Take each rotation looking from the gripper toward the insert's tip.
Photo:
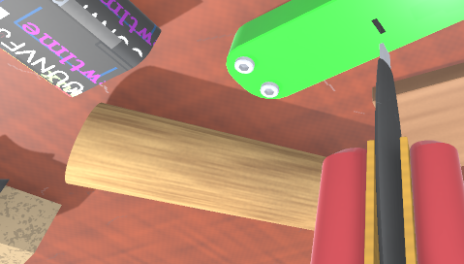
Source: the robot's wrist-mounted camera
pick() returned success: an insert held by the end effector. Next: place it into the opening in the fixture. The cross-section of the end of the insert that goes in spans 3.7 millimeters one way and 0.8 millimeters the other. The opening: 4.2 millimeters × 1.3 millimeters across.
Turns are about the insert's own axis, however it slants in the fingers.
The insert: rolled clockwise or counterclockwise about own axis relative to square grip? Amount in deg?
counterclockwise, 14 degrees
